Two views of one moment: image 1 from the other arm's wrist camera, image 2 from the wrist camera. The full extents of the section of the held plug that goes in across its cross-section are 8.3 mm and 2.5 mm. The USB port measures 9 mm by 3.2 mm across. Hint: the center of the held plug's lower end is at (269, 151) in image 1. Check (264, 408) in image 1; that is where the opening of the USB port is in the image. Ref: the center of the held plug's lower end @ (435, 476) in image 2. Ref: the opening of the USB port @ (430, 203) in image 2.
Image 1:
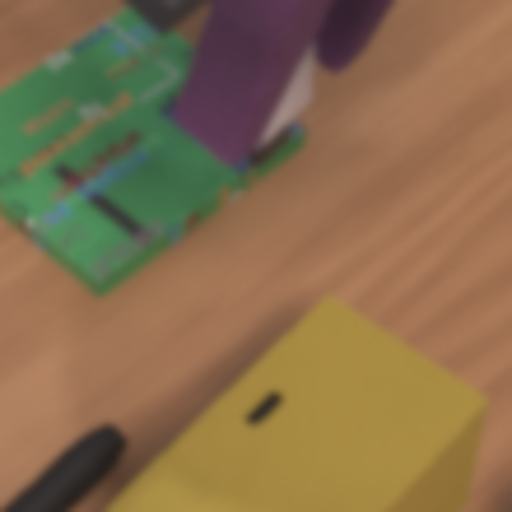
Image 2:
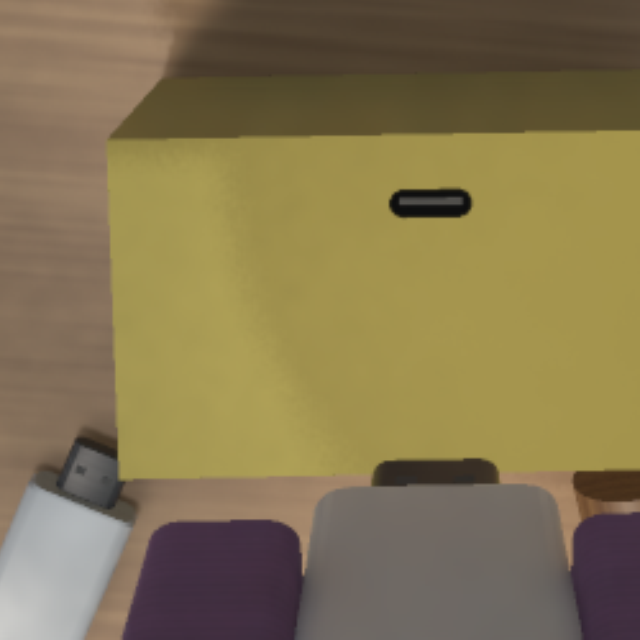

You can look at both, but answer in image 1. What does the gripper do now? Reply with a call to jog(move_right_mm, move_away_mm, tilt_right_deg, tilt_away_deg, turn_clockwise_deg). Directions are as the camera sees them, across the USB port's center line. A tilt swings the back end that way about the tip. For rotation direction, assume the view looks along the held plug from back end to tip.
jog(-0.1, 0.1, 0, 0, 0)
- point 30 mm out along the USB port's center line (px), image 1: (265, 307)
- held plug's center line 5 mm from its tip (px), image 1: (269, 127)
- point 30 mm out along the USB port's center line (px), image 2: (432, 291)
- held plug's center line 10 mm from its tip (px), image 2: (436, 549)
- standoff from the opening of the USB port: 68.0 mm
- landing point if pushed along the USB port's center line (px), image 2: (430, 204)
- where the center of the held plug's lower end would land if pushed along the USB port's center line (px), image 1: (264, 409)
